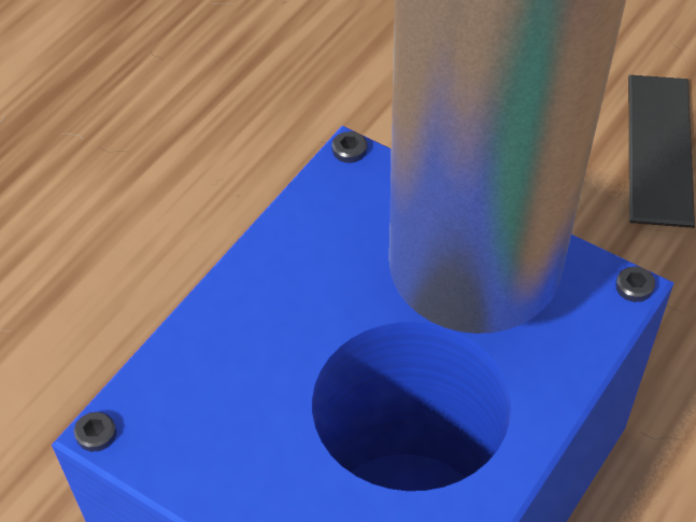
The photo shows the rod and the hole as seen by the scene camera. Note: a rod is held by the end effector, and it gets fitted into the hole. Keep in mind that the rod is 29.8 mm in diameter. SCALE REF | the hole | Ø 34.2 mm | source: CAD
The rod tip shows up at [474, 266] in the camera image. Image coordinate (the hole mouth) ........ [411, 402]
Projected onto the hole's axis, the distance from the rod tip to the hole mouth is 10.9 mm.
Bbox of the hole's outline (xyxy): [312, 322, 510, 490]
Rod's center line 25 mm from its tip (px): [486, 172]
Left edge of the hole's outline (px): [312, 394]
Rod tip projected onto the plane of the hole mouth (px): [470, 303]
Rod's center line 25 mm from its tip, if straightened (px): [485, 166]
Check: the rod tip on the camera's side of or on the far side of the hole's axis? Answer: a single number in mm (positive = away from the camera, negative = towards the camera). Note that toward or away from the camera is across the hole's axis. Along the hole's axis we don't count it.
22.1
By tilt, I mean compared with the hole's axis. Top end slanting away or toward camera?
toward
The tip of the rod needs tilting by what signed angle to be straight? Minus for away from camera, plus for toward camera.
+3°
